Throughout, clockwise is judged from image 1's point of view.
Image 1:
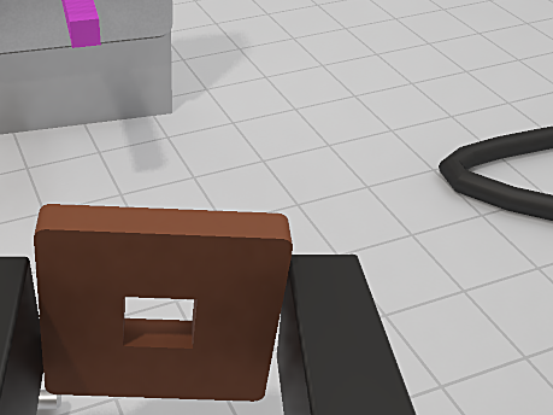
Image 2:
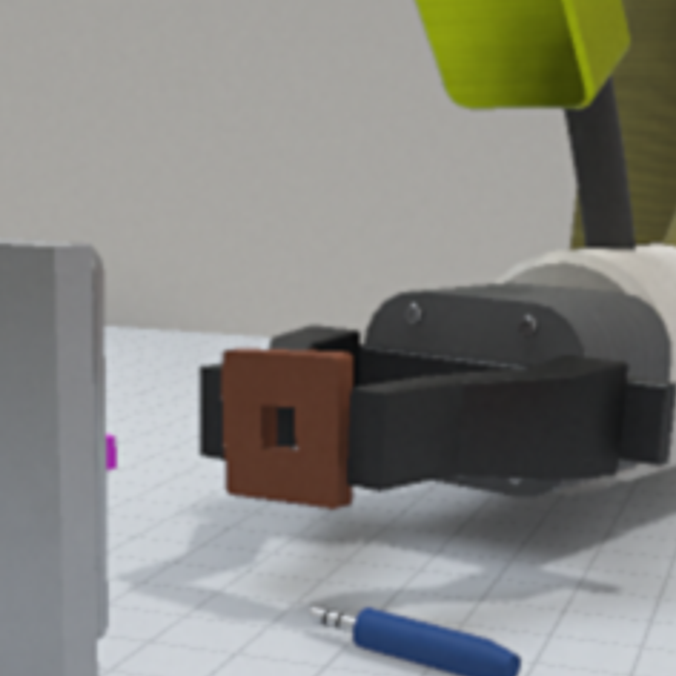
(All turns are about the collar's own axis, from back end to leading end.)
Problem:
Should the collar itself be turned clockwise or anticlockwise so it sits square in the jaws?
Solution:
anticlockwise

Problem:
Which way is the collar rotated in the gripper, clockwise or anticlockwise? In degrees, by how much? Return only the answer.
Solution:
clockwise, 4 deg

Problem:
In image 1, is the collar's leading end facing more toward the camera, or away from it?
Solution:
away
